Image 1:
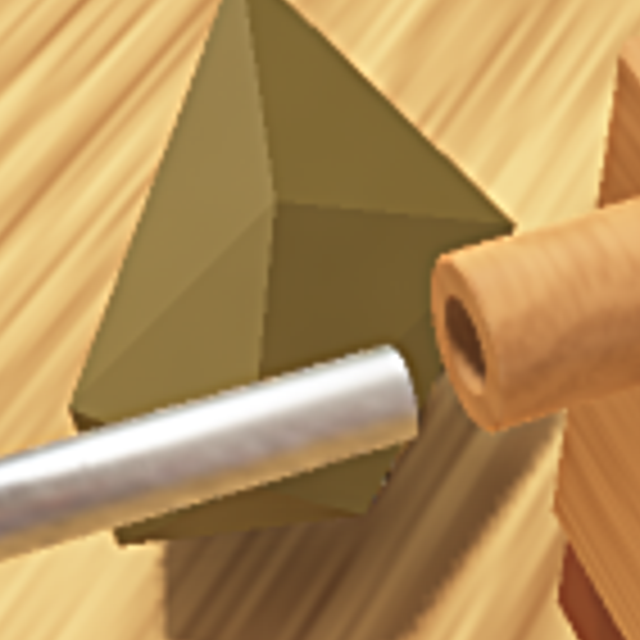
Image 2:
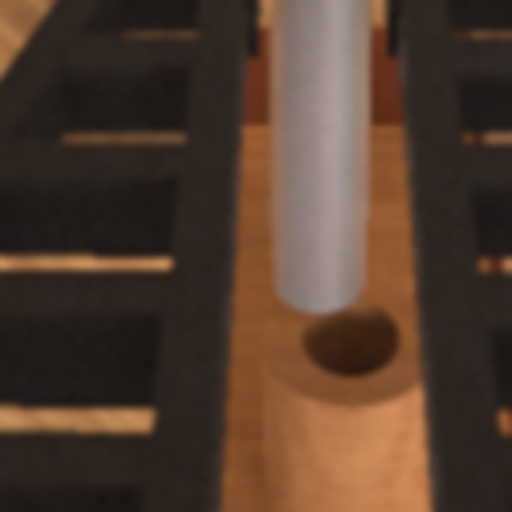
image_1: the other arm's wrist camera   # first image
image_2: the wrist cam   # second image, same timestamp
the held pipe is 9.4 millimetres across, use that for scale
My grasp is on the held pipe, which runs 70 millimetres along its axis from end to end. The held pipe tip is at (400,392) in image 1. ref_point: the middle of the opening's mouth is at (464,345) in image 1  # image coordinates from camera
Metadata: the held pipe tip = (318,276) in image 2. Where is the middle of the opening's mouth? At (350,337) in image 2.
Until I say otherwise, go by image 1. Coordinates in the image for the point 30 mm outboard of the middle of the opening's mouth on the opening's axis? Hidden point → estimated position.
(177,434)
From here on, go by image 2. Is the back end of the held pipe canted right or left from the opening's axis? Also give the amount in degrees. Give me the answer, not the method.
1 deg right
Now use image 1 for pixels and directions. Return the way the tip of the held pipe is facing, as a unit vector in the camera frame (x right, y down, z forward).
[0.93, -0.30, 0.20]
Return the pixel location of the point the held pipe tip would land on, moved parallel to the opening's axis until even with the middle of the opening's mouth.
(478,367)
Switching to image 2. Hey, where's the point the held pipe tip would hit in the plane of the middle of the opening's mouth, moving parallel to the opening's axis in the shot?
(319,338)
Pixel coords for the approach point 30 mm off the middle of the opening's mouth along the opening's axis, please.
(351,99)
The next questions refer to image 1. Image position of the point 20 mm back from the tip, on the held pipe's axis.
(204,449)
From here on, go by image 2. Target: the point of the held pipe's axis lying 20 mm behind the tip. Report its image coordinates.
(319,116)
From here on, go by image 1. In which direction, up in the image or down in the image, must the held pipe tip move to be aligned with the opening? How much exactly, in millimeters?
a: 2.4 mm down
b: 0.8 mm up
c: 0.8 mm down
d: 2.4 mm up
d
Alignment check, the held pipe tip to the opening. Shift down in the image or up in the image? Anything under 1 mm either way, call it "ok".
Up
